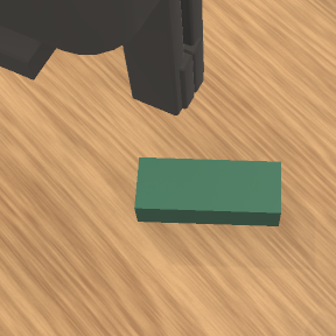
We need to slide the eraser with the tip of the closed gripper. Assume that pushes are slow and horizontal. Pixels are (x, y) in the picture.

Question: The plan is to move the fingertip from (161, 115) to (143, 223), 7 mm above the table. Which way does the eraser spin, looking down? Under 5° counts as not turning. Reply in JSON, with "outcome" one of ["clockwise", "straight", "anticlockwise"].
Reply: {"outcome": "anticlockwise"}

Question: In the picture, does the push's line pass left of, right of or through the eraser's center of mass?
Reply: Left of it

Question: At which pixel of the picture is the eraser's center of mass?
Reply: (209, 191)

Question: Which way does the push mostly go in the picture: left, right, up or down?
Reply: down
